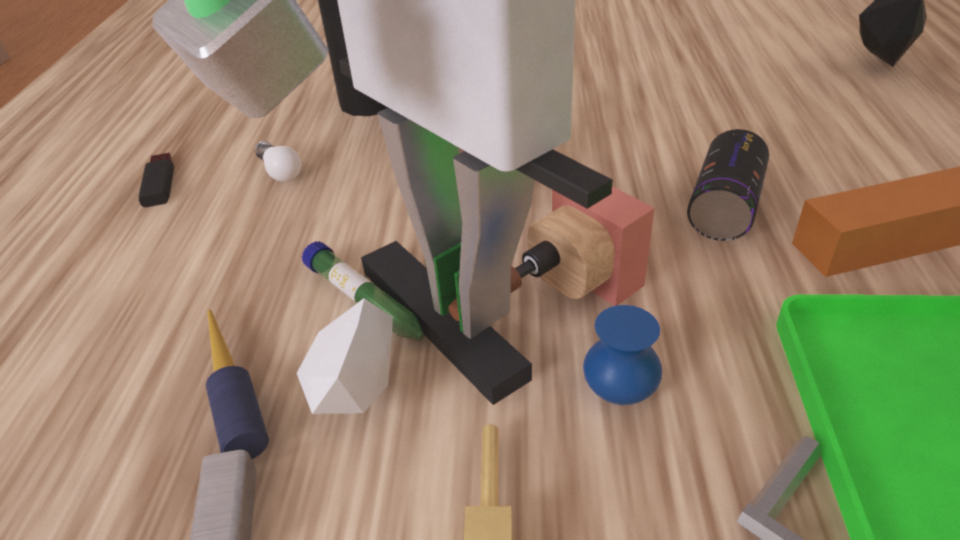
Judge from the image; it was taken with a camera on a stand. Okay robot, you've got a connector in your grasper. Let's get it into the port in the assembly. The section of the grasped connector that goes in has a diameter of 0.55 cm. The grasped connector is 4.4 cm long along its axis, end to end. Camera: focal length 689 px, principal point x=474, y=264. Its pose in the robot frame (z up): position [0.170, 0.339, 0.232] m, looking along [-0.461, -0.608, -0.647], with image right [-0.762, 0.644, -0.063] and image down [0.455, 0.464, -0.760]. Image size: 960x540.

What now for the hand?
It's lined up and straight, so slide it straight in.
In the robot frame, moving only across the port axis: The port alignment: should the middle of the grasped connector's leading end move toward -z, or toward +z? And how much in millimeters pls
-z, 0.2 mm
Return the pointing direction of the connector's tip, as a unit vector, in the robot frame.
[-1.00, 0.00, 0.00]
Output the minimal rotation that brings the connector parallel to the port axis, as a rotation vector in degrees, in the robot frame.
[0, 0, 0]
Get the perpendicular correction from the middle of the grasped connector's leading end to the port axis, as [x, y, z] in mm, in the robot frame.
[0.0, -0.1, -0.2]
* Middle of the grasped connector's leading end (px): x=531, y=265
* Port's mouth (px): x=531, y=265
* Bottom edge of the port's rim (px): x=534, y=270
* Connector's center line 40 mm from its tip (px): x=462, y=308
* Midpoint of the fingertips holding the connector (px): x=471, y=310
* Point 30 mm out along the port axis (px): x=480, y=296
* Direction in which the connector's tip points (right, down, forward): [0.76, -0.45, 0.46]
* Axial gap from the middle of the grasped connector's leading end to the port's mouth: 0.2 mm
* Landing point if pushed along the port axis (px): x=531, y=264
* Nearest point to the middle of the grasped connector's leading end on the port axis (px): x=530, y=265
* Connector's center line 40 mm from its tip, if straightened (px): x=462, y=308
